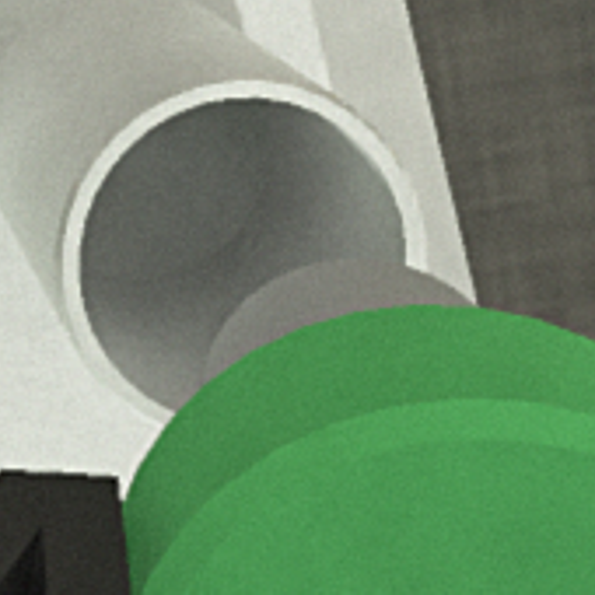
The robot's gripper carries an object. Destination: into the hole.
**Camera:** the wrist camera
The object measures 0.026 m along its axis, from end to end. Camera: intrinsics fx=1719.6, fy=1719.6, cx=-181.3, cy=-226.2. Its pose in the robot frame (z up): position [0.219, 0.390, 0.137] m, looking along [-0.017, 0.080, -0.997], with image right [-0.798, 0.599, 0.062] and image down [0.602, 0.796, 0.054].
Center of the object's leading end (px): [358, 406]
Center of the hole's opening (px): [243, 261]
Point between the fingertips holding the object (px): [421, 563]
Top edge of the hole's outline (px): [245, 97]
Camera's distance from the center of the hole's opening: 11.0 cm
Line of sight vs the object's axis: 29.1°
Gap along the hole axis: 1.4 cm
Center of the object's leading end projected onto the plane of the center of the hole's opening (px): [272, 309]
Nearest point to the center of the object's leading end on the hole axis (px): [325, 351]

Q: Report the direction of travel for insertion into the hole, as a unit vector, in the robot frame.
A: [0.00, 0.00, -1.00]

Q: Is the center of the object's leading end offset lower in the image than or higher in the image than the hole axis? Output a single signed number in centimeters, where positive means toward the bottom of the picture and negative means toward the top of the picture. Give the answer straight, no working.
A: 0.3

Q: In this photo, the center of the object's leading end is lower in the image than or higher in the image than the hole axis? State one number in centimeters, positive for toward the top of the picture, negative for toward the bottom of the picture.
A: -0.3

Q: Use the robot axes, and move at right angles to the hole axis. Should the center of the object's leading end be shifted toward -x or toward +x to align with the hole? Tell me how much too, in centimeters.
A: 0.0 cm

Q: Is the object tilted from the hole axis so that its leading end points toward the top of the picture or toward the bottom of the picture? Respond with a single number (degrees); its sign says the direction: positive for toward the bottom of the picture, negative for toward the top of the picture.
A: -4.9

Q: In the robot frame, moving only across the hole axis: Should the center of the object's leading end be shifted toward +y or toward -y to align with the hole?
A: -y

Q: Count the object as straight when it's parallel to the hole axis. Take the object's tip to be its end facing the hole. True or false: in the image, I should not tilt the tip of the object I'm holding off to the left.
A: False

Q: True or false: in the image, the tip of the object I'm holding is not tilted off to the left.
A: True
